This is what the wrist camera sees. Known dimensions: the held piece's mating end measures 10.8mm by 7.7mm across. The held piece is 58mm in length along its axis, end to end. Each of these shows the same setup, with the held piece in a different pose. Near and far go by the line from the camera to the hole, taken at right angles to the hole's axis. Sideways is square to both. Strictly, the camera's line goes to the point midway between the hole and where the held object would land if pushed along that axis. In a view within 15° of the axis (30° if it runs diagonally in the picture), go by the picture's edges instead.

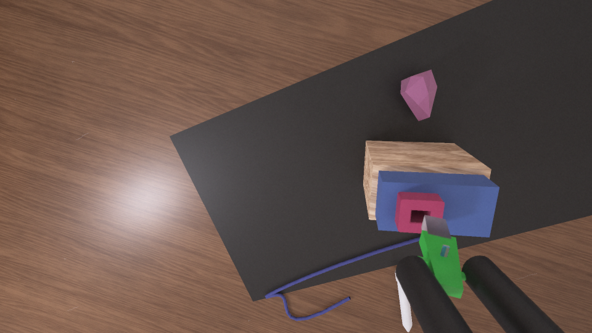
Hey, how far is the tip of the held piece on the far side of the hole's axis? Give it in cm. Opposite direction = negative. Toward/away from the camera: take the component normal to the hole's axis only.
-0.2

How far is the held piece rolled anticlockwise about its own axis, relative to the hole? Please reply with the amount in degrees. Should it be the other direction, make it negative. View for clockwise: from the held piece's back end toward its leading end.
-6

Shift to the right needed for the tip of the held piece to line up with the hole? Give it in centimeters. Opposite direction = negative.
-0.5

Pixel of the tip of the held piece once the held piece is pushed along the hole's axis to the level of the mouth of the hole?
(426, 211)

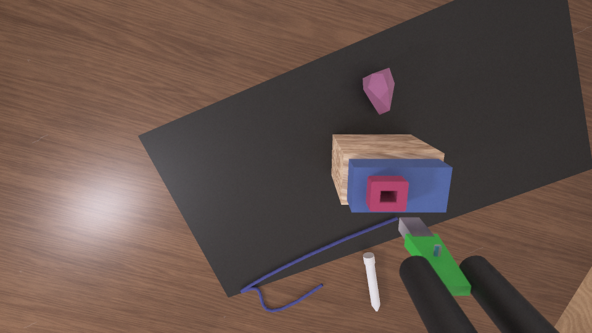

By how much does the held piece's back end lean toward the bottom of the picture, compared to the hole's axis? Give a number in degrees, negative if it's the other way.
0

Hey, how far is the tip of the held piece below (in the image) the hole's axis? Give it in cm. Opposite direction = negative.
0.0

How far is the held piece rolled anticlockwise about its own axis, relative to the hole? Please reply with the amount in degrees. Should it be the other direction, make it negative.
0

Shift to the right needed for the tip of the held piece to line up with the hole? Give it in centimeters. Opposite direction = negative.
0.0

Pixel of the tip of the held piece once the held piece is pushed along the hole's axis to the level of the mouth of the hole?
(388, 196)

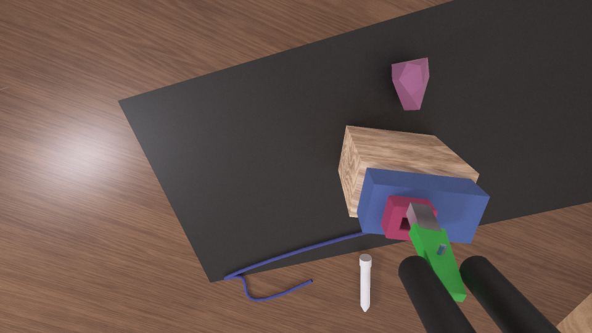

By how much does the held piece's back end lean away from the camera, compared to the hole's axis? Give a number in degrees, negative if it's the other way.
1

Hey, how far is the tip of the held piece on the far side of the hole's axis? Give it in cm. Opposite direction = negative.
-0.8

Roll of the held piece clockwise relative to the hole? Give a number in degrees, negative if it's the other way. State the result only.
3

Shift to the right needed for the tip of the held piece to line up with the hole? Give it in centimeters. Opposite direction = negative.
-0.7

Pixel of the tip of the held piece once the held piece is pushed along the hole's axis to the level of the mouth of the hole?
(417, 208)

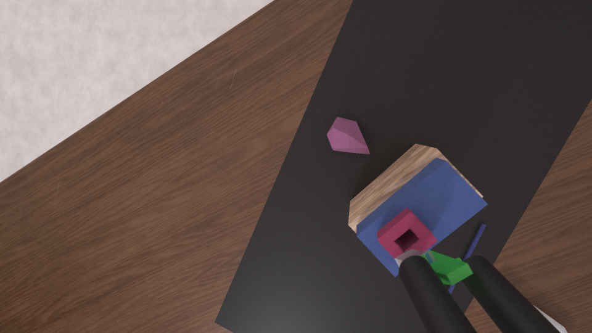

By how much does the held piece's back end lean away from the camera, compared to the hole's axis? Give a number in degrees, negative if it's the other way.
-12

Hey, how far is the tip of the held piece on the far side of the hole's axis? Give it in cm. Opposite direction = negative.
0.9

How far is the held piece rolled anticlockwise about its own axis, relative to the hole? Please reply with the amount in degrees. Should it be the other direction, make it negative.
-16

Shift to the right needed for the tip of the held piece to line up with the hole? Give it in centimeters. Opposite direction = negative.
0.5

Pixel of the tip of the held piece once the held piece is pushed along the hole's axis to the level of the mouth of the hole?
(405, 258)

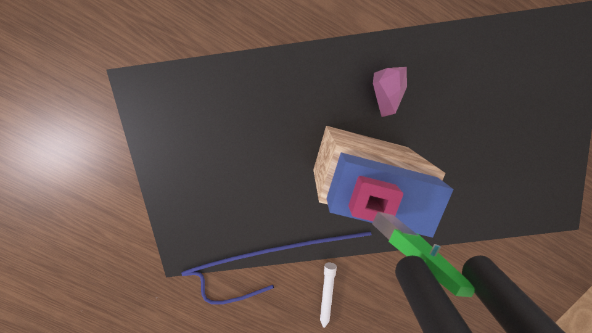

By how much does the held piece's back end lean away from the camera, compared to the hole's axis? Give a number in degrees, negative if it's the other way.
15

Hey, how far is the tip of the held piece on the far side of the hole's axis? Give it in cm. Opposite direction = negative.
0.3

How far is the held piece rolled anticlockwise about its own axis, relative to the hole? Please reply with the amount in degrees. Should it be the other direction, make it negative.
-6

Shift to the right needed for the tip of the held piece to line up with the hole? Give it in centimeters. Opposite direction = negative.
0.2

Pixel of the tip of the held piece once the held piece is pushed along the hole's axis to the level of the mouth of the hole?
(377, 210)

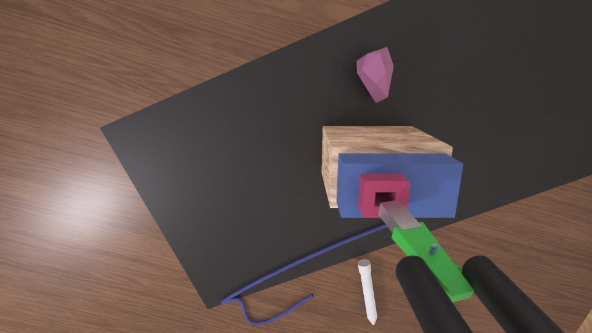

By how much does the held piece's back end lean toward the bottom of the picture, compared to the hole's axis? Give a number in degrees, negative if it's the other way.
15

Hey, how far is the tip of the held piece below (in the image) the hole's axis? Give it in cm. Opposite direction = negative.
0.2

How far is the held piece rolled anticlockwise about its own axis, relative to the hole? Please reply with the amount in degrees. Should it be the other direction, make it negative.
0

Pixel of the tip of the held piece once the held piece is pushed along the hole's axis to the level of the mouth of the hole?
(385, 203)

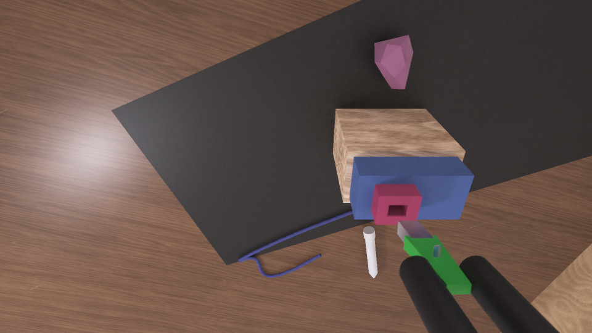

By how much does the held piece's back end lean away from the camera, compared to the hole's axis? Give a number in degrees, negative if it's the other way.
-15

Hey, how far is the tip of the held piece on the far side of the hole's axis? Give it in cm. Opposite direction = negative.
0.2

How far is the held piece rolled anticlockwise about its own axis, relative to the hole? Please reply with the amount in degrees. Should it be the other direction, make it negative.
0

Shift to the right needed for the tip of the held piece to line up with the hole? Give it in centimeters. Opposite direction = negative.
-0.1

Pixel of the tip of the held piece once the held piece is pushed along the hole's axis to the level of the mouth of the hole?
(400, 212)

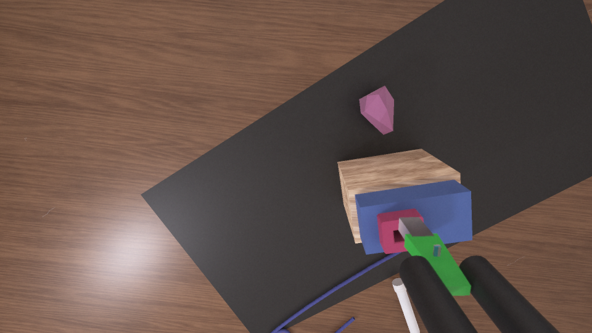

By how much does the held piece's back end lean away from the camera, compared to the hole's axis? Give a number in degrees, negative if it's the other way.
2

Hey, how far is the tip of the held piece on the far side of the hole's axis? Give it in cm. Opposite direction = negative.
-1.3

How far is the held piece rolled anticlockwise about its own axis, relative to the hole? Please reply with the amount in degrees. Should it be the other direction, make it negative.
-8

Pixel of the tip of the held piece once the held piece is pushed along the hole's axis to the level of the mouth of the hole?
(402, 214)
